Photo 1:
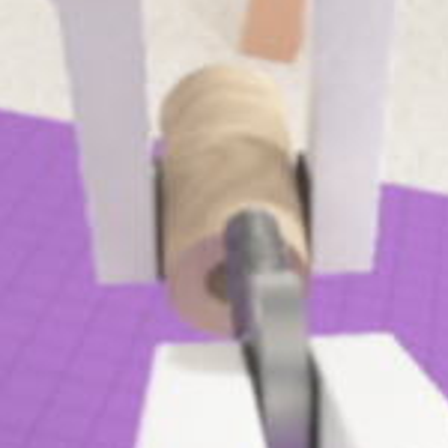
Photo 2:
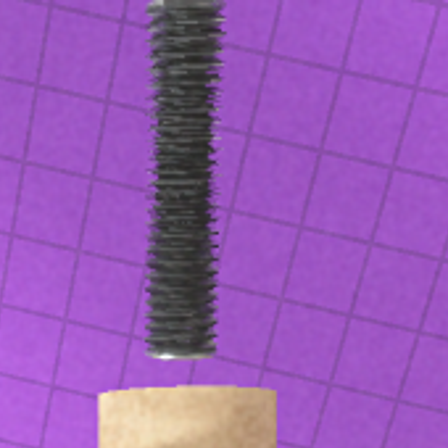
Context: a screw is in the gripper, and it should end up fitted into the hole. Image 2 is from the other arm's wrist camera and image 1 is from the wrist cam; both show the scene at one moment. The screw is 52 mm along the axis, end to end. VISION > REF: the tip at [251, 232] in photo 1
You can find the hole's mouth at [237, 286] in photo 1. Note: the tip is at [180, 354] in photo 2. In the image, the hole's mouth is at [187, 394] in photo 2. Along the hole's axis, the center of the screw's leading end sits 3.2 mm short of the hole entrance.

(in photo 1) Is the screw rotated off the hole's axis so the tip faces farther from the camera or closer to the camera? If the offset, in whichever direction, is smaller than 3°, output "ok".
farther
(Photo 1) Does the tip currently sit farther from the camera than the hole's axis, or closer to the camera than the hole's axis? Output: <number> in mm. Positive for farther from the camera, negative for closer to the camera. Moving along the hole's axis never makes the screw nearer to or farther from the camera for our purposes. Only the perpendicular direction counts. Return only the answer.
-12
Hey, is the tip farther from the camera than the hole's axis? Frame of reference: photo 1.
no
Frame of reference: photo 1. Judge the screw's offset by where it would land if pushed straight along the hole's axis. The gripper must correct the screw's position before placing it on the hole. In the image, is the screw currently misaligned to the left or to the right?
To the right
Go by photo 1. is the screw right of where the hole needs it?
yes
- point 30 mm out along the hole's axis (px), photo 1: [252, 444]
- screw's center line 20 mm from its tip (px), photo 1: [261, 302]
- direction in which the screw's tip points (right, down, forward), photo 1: [-0.03, -0.61, 0.79]
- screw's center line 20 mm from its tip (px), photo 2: [183, 151]
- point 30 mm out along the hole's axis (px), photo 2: [185, 128]
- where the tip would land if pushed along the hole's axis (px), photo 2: [180, 384]
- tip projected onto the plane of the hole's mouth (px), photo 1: [249, 217]
